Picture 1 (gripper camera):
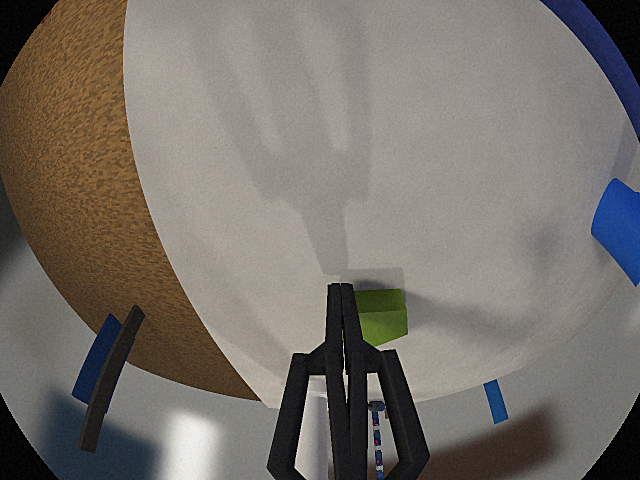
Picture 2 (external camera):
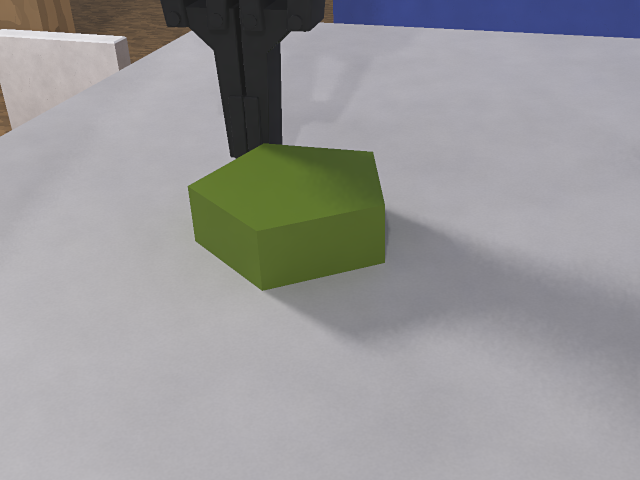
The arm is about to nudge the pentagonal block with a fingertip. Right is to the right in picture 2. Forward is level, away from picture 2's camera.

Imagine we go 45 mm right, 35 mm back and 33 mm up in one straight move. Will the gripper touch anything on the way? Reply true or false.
true
